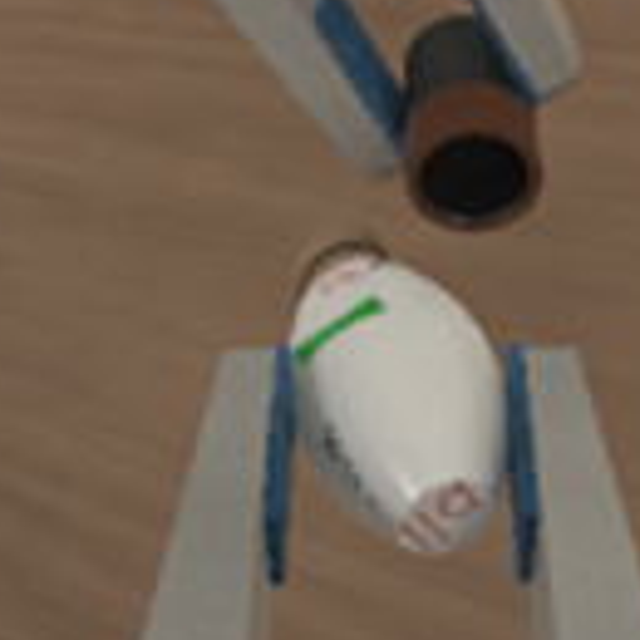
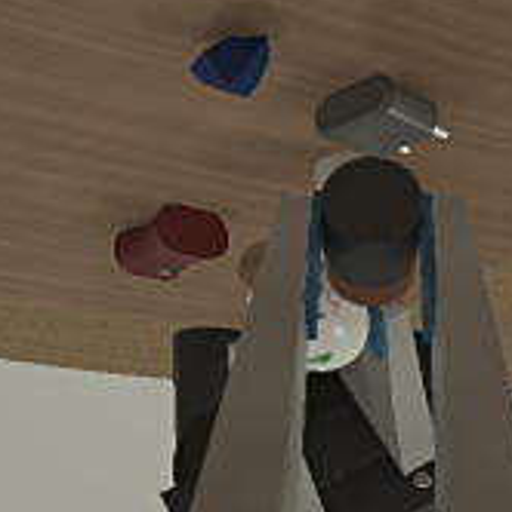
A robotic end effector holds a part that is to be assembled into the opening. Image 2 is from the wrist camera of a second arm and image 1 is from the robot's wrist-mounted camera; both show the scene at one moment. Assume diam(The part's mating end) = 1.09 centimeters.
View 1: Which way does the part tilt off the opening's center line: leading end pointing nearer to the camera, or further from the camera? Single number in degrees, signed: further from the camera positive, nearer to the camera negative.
+5

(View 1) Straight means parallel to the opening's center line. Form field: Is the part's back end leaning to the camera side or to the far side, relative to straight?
The back end leans 5° to the camera side.

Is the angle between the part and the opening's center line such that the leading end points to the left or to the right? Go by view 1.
Left

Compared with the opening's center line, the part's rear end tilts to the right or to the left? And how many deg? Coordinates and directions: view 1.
Right, 15°

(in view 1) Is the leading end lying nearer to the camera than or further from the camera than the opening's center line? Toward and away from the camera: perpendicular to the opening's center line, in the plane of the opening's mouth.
Further
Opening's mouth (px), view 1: [474, 179]
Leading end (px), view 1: [338, 259]
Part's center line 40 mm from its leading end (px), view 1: [433, 484]
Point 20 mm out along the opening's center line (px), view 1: [482, 295]
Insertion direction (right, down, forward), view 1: [0.00, -0.57, 0.82]
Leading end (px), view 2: [264, 265]
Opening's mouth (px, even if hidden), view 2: [370, 267]
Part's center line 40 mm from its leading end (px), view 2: [331, 336]
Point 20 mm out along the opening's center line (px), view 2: [370, 312]
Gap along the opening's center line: 2 mm
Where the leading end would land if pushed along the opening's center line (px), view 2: [263, 260]
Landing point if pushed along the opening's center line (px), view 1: [338, 249]

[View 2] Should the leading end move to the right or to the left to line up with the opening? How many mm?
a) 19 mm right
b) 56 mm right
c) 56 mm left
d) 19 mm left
a

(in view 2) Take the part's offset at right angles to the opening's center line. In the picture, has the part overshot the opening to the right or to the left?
It has overshot to the left.

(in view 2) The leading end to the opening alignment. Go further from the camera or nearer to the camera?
Nearer
